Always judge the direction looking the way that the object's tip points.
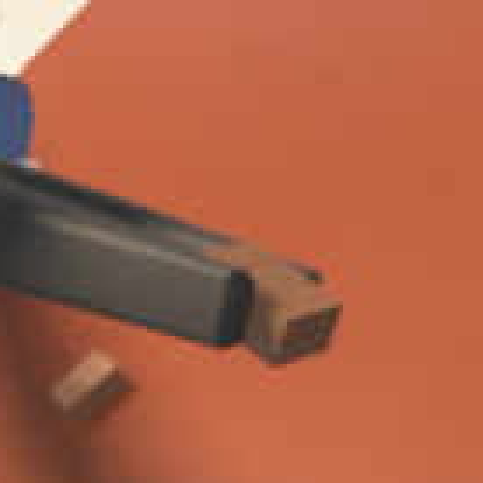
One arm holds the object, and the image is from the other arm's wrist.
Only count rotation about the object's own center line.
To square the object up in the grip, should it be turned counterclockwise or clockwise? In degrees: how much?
Counterclockwise, 14°

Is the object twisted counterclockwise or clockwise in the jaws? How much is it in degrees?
Clockwise, 14°
